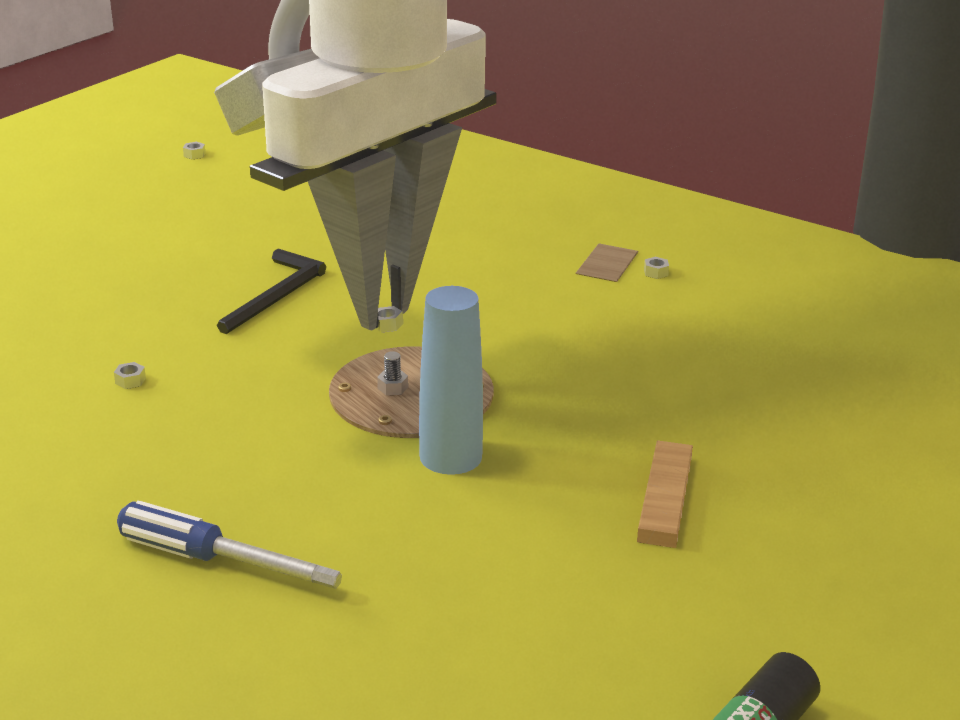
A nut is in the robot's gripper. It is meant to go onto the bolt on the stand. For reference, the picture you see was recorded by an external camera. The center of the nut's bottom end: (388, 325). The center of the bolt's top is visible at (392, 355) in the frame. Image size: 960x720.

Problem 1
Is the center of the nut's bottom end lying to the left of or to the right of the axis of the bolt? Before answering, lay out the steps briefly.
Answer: Lower end at (388, 325), bolt at (392, 355)
Gap along the axis ≈ 15.2 mm
Pushed straight on, it lands at (388, 353)
Its miss has a component of 3.6 px to the left
Scale that way ≈ 2.11 px/mm
Offset = 3.6 / 2.11 = 1.7 mm
=> left
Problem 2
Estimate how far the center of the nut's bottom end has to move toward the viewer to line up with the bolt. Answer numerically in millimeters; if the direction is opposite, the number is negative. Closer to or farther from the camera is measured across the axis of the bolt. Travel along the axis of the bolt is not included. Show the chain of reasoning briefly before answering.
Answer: Lower end at (388, 325), bolt at (392, 355)
Gap along the axis ≈ 15.2 mm
Pushed straight on, it lands at (388, 353)
Its miss has a component of 1.7 px away from the viewer
Scale that way ≈ 1.07 px/mm
Offset = 1.7 / 1.07 = 1.6 mm
=> 1.6
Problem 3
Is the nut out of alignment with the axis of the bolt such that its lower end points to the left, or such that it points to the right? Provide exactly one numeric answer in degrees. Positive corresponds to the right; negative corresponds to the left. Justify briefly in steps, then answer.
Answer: Lower end at (388, 325)
10 mm back along its center line: (385, 306)
If it were straight, that would be at (387, 307)
The difference has a component of 1.8 px to the left
At about 2.15 px/mm, that's 1.8 / 2.15 = 0.8 mm
Its rear end leans asin(0.8 / 10) = 5° that way, so its lower end points to the right
=> 5
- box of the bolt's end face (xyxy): [384, 351, 400, 359]
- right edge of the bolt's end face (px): (400, 355)
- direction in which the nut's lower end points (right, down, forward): [0.07, 0.87, 0.48]
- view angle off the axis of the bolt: 59°
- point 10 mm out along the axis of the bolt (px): (392, 337)
